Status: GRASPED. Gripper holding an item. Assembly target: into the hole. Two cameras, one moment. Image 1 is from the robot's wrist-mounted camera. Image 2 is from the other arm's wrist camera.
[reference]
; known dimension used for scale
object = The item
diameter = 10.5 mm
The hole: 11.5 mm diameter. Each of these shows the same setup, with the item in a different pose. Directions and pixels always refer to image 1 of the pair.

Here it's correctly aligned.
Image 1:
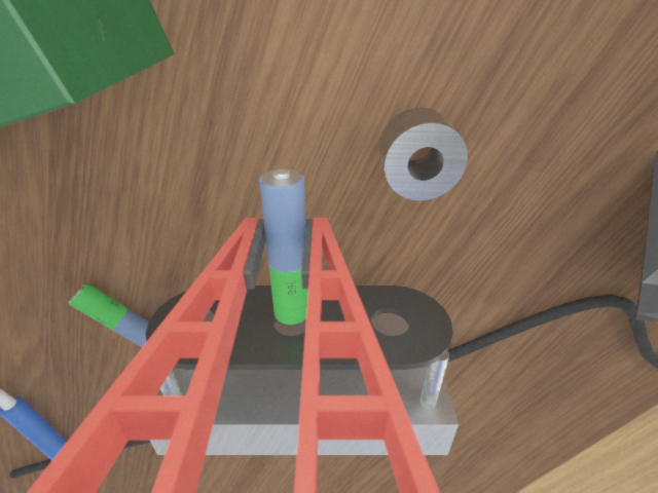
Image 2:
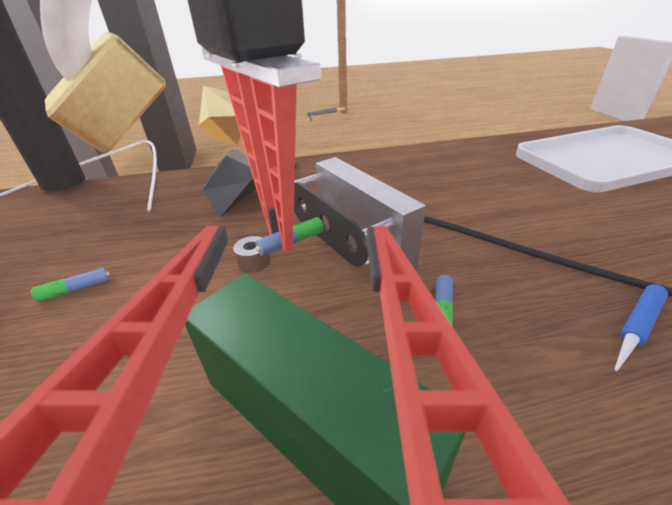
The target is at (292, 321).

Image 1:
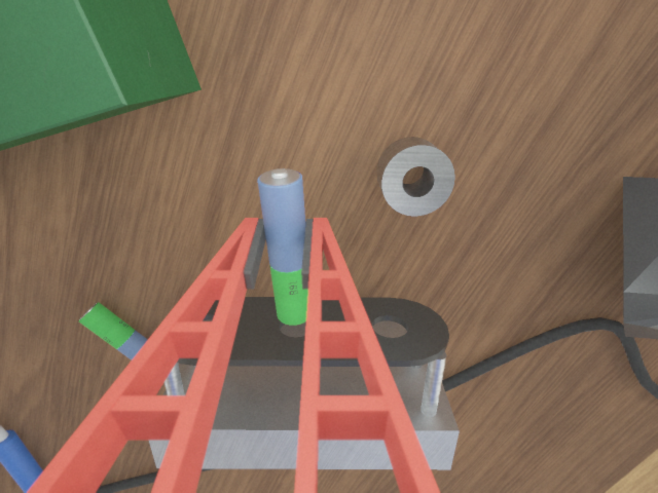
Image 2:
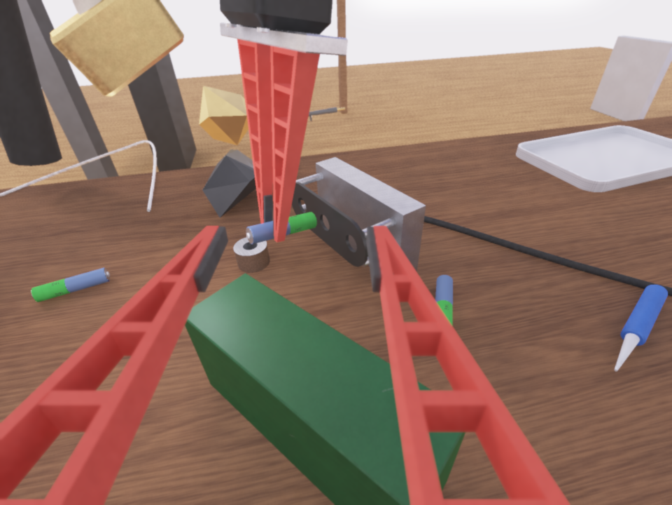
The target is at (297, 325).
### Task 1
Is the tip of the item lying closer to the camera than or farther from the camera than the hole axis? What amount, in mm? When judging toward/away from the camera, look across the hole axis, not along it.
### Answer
closer, 5.6 mm

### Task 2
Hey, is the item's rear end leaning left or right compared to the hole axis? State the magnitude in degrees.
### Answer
left, 3°

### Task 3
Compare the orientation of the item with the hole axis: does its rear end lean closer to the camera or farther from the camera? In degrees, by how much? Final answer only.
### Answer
closer, 8°

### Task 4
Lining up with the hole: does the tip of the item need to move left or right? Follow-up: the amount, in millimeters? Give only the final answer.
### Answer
right, 0.6 mm

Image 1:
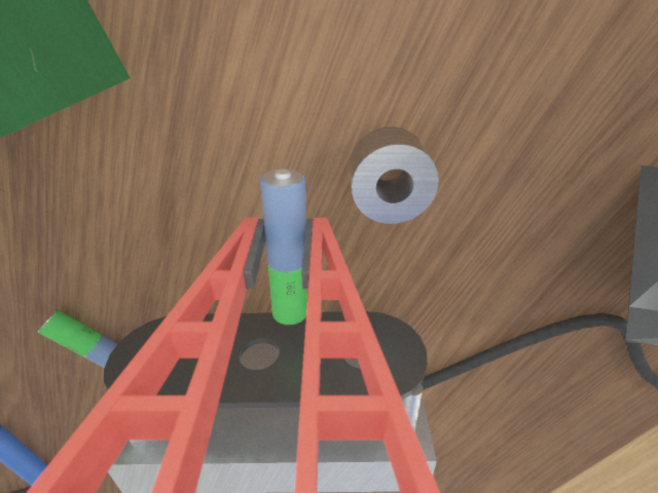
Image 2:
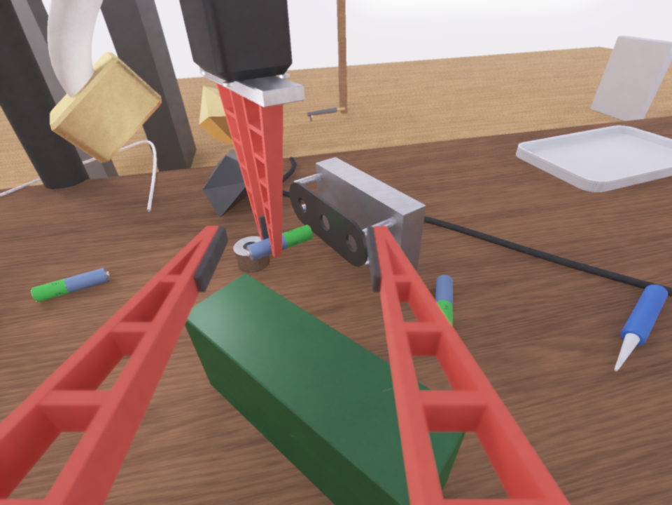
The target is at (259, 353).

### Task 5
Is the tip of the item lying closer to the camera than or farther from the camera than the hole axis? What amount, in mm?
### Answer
farther, 7.0 mm

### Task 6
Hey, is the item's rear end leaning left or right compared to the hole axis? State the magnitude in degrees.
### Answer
right, 2°

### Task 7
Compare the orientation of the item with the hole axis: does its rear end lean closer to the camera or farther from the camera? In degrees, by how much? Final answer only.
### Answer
closer, 1°

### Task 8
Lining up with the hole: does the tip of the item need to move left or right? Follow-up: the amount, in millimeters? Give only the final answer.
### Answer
left, 10.6 mm

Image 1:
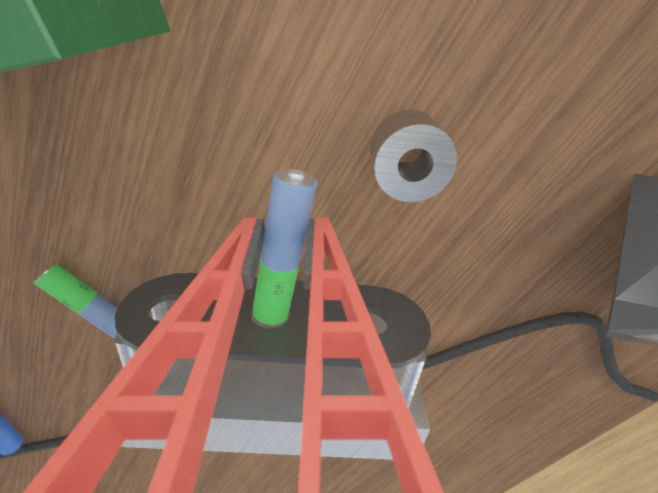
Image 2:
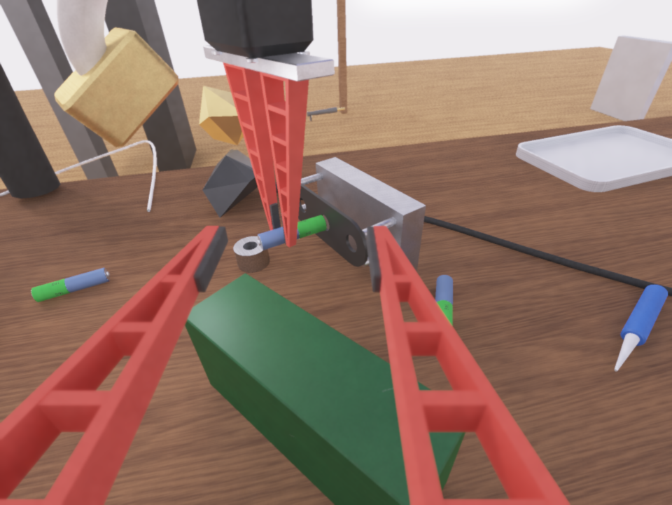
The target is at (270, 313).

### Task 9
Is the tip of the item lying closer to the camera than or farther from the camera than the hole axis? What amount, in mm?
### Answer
closer, 0.4 mm

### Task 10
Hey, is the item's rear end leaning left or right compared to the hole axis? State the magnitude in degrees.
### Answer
right, 7°

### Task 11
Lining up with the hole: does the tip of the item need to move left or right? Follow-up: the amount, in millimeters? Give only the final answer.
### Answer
0.0 mm
